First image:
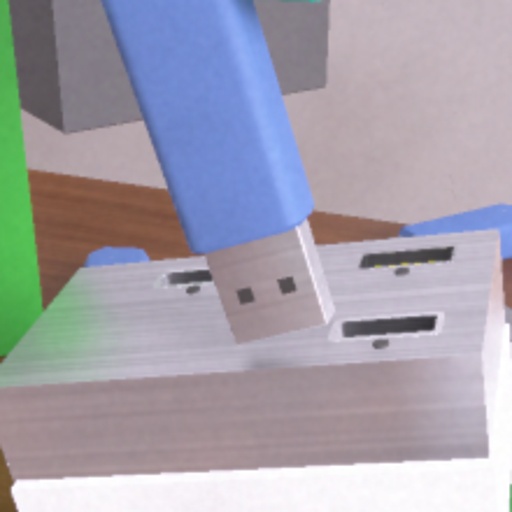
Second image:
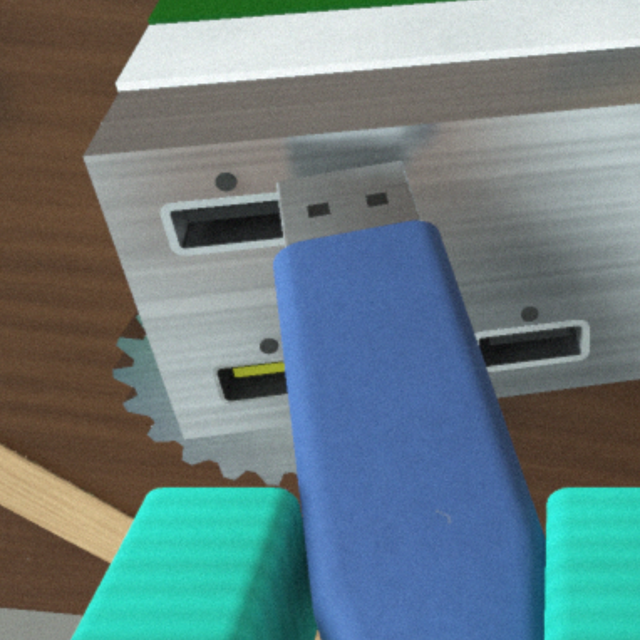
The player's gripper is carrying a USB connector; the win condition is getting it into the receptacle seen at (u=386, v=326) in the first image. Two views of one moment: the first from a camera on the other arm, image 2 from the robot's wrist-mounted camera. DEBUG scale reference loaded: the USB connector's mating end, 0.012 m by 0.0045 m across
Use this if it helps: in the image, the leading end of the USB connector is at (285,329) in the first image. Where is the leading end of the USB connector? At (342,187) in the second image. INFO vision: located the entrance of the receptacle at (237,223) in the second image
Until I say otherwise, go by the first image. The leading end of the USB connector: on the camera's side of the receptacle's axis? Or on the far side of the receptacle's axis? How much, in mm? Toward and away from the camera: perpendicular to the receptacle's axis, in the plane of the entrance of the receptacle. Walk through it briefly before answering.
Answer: The first image: leading end at (285,329), receptacle at (386,326)
The second image: leading end at (342,187), receptacle at (237,223)
Let g be the gap along the axis, d the offset away from the first image's camera, and s the offset to the right in the first image
s ≈ -12.1 mm
In the first image it looks 1.4 mm out along the axis: 0.91 g + 0.4 d + 0.02 s = 1.4
In the second image it looks 8.7 mm across the axis (right is positive): 0.58 d - 0.82 s = 8.7
Solving: g = 2.7 mm, d = -2.1 mm
=> camera's side, 2.1 mm
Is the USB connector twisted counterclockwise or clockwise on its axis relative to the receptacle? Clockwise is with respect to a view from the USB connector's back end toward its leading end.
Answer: clockwise
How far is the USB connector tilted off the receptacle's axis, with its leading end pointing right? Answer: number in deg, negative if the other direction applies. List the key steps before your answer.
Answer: Leading end at (285,329)
30 mm back along its center line: (200,70)
If it were straight, that would be at (237,65)
The difference has a component of 38.9 px left
At about 9.34 px/mm, that's 38.9 / 9.34 = 4.2 mm
Its back end leans asin(4.2 / 30) = 8° that way, so its leading end points right
=> +8
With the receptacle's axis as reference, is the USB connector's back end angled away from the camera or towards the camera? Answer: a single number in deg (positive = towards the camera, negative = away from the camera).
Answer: -7
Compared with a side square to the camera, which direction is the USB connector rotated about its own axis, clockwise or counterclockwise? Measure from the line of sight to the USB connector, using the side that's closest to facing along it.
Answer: clockwise
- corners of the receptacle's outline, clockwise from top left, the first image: (340,322), (437,314), (434,331), (334,338)
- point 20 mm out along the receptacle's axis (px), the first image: (364,161)
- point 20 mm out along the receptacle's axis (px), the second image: (203,361)
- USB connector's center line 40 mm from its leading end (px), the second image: (426,552)
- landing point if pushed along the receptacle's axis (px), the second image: (343,173)
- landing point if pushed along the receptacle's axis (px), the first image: (289,350)
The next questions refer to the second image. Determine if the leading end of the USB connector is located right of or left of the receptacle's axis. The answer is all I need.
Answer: right
